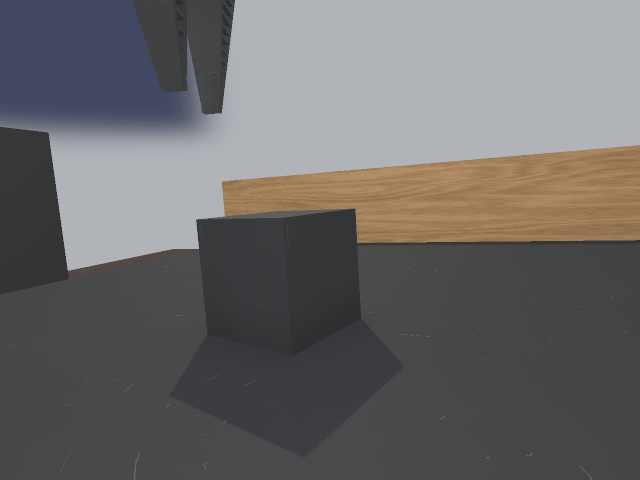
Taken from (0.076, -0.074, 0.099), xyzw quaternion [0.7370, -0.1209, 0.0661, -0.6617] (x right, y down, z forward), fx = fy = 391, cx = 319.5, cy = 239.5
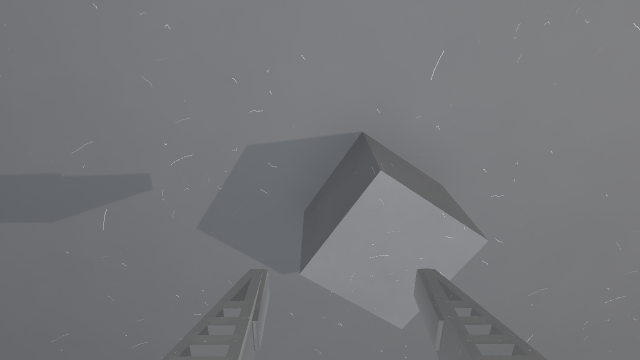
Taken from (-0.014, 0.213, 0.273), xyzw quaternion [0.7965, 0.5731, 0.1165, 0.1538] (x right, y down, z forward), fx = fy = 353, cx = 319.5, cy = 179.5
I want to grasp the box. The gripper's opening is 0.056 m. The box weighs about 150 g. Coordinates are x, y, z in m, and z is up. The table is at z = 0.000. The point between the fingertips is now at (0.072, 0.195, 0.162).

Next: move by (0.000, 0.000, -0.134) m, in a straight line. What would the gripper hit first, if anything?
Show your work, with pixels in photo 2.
Path of the gripper's tip: (342, 282) to (329, 164)
Height above the table: 0.162 m to 0.028 m
After 0.076 m, a finger hits the box at (384, 188).
Answer: The box
